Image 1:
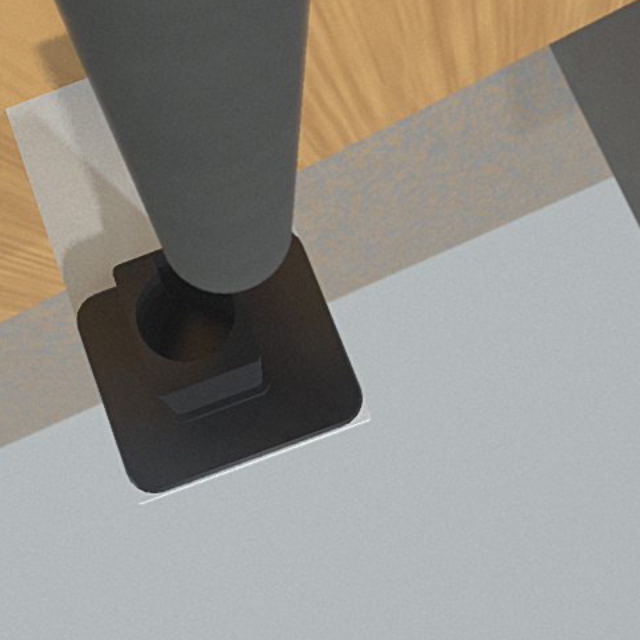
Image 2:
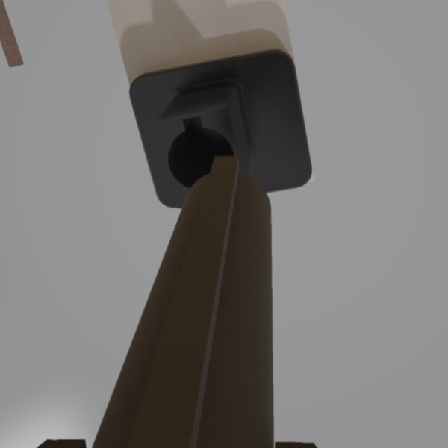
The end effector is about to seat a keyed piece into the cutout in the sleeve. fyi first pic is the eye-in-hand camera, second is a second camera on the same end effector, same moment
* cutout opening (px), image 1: (185, 312)
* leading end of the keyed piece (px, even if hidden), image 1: (226, 231)
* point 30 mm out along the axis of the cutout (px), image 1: (167, 274)
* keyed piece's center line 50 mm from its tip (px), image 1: (199, 73)
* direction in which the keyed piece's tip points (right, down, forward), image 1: [0.09, 0.17, 0.98]
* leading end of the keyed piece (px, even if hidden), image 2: (228, 209)
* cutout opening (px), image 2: (201, 160)
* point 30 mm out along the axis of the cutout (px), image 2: (188, 195)
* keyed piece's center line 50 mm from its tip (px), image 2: (206, 334)
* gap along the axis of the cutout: 43.1 mm
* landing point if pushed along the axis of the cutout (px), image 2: (237, 155)
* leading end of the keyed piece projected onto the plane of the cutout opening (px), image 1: (237, 296)

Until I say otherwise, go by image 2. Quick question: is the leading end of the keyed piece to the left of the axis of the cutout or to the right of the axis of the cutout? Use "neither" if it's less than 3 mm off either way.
right

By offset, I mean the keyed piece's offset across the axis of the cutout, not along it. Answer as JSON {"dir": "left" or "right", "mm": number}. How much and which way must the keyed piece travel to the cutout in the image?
{"dir": "left", "mm": 11.0}

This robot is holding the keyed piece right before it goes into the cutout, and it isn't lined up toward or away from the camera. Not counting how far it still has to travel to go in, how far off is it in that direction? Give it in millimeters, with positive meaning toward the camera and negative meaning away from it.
+4.8 mm

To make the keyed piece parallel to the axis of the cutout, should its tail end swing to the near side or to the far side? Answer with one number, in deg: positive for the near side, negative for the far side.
0.0

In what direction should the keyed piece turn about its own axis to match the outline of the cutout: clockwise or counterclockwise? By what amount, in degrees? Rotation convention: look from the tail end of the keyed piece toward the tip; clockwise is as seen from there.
counterclockwise, 11.0 deg

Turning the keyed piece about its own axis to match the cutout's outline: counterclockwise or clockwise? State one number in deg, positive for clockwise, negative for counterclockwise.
-11.0
